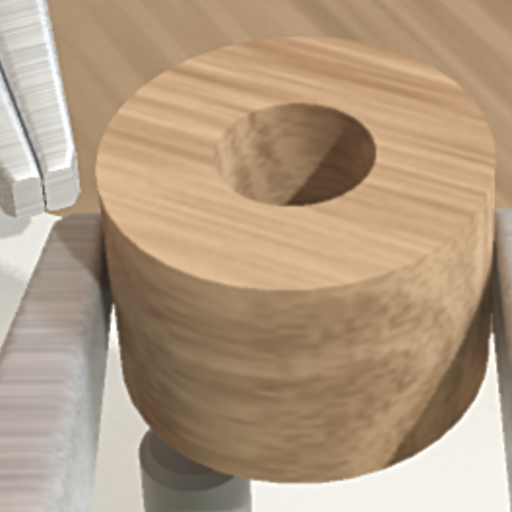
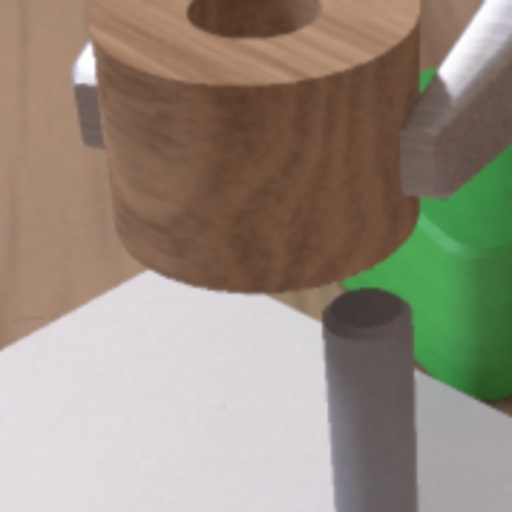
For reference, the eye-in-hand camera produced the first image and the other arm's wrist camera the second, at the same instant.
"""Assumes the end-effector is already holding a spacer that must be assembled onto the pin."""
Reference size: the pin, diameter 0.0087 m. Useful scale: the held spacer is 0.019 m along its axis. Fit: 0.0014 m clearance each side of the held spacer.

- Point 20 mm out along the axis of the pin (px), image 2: (357, 102)
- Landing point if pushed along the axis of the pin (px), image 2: (275, 299)
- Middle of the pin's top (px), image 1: (193, 441)

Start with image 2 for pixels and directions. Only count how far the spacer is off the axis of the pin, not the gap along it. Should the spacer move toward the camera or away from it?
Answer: toward

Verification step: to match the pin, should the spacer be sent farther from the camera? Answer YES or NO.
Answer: NO
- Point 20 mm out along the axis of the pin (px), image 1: (179, 247)
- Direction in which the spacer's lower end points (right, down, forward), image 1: [0.04, 0.78, 0.62]
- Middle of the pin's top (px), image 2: (366, 307)
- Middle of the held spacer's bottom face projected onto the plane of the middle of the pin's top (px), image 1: (306, 428)
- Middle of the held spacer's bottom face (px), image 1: (304, 346)

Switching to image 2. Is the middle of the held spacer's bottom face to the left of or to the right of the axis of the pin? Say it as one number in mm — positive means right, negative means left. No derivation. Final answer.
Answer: -8.6

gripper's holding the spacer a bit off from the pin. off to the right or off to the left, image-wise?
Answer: to the left
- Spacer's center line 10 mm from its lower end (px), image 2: (260, 108)

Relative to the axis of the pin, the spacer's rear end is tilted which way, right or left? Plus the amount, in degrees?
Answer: 1.3 degrees right
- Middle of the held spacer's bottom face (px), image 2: (267, 213)
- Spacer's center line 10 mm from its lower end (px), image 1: (299, 247)

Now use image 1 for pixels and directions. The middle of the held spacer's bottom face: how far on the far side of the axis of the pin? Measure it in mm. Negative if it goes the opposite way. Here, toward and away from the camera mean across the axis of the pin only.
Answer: 0.8

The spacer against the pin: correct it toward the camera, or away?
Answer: toward the camera
